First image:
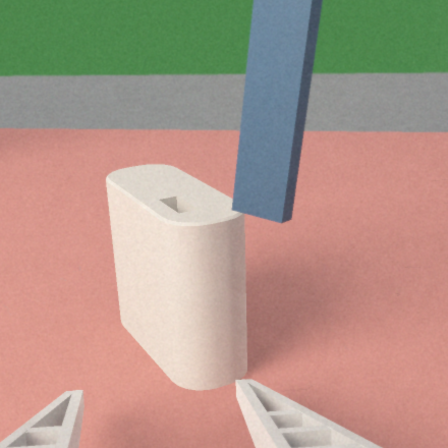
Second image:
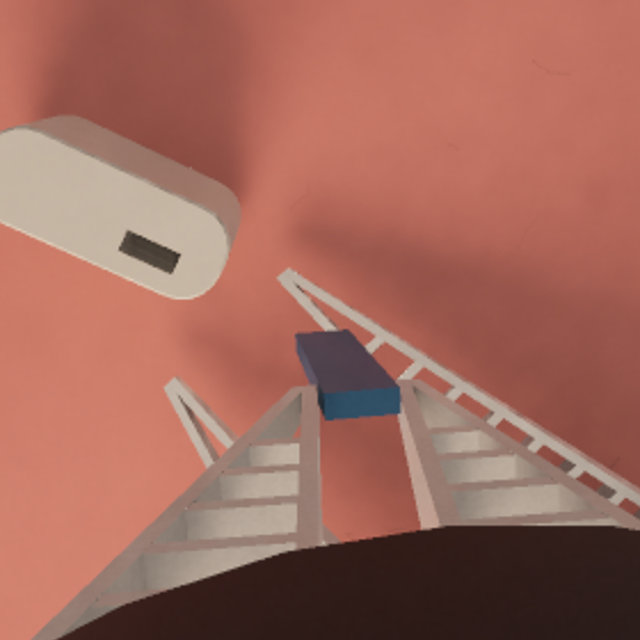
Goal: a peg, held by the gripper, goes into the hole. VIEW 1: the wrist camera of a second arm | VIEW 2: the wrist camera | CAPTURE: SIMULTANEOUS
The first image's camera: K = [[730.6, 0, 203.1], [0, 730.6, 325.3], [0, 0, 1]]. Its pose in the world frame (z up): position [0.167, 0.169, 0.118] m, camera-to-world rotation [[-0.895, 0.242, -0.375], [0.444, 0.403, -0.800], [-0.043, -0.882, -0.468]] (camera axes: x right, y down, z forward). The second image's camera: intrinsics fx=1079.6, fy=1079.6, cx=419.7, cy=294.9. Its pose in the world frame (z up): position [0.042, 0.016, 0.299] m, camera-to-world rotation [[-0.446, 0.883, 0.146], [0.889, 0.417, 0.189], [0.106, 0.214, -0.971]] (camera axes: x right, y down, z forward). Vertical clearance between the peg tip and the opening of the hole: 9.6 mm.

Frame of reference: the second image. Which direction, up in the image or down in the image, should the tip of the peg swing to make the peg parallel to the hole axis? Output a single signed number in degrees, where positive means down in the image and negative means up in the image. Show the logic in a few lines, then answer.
Tip at (322, 340)
50 mm back along its center line: (346, 378)
If it were straight, that would be at (327, 413)
The difference has a component of 33.9 px up in the image
At about 5.47 px/mm, that's 33.9 / 5.47 = 6.2 mm
Its tail end leans asin(6.2 / 50) = 7° that way, so its tip points down in the image
Answer: -7

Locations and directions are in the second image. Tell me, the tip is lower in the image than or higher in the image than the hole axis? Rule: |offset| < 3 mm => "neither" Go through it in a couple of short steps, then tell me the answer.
Tip at (322, 340), hole at (149, 252)
Gap along the axis ≈ 9.6 mm
Pushed straight in, it lands at (321, 330)
Its miss has a component of 81.3 px down in the image
Scale that way ≈ 4.34 px/mm
Offset = 81.3 / 4.34 = 18.7 mm
Answer: Lower

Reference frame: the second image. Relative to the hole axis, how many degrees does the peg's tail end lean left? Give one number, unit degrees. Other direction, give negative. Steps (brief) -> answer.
Tip at (322, 340)
50 mm back along its center line: (346, 378)
If it were straight, that would be at (327, 413)
The difference has a component of 19.4 px right
At about 5.73 px/mm, that's 19.4 / 5.73 = 3.4 mm
Its tail end leans asin(3.4 / 50) = 4° that way, so its tip points left
Answer: -4

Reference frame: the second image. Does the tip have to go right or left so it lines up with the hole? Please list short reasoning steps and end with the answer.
Tip at (322, 340), hole at (149, 252)
Gap along the axis ≈ 9.6 mm
Pushed straight in, it lands at (321, 330)
Its miss has a component of 169.0 px right
Scale that way ≈ 4.49 px/mm
Offset = 169.0 / 4.49 = 37.6 mm
Answer: Left

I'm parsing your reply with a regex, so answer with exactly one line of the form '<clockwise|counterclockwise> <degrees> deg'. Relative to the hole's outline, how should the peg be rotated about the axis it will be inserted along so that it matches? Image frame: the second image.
clockwise 29 deg

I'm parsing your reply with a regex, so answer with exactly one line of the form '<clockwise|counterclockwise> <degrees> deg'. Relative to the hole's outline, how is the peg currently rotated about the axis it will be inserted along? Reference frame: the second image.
counterclockwise 29 deg
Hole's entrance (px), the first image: (177, 204)
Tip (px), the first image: (261, 214)
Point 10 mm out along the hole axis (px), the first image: (175, 165)
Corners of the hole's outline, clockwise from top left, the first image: (158, 199), (176, 196), (197, 209), (178, 213)
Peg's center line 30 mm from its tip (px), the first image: (280, 58)
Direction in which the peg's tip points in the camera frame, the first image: [-0.09, 0.91, 0.41]
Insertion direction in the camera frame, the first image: [0.04, 0.88, 0.47]
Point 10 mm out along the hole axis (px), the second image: (143, 260)
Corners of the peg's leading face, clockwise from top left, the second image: (295, 333), (348, 329), (349, 348), (296, 352)
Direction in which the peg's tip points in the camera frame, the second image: [-0.17, -0.09, 0.98]
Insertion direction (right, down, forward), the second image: [-0.11, -0.21, 0.97]
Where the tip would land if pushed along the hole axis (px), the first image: (261, 258)

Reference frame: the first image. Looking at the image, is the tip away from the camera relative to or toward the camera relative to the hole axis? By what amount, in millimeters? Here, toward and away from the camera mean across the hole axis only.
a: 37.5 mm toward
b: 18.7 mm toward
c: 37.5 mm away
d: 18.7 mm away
a
